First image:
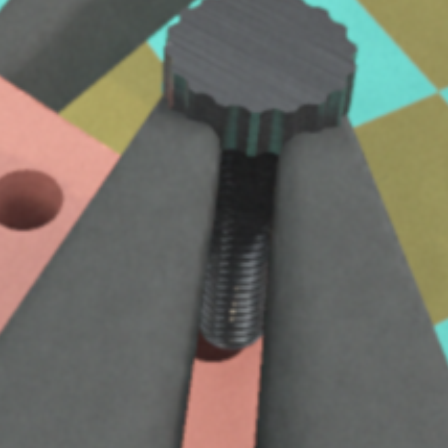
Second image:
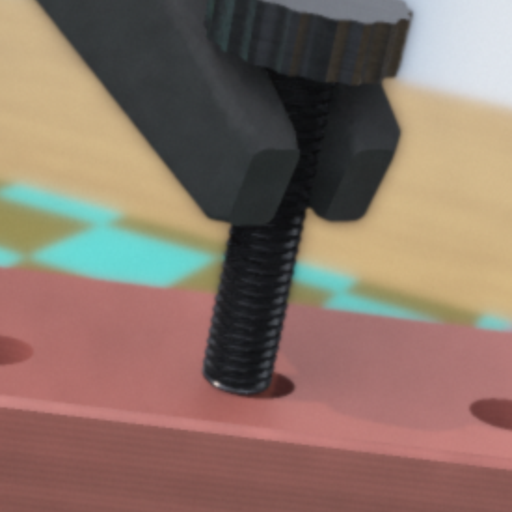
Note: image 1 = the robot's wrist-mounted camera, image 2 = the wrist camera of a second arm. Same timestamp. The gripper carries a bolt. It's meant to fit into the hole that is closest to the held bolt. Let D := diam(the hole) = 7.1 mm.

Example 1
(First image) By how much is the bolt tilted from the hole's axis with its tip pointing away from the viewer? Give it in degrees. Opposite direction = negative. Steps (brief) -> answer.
If it were straight, the bolt would be seen about 31° from end-on
It's seen about 40° from end-on
Its rear end leans 40 - 31 = 9° away from the viewer, so its tip points toward the viewer
So: -9
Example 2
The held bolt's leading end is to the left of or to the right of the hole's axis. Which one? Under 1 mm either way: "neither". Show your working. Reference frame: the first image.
Tip at (231, 325), hole at (212, 327)
Gap along the axis ≈ 0.6 mm
Pushed straight in, it lands at (231, 328)
Its miss has a component of 19.3 px to the right
Scale that way ≈ 11.45 px/mm
Offset = 19.3 / 11.45 = 1.7 mm
So: right
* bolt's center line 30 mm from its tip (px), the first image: (259, 62)
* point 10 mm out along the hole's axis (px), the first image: (217, 264)
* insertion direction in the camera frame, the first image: [-0.09, 0.65, 0.75]
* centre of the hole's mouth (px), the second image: (252, 382)
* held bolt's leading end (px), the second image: (236, 377)
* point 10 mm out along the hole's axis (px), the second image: (266, 265)
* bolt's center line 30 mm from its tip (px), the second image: (310, 10)
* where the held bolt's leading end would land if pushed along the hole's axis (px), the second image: (235, 384)
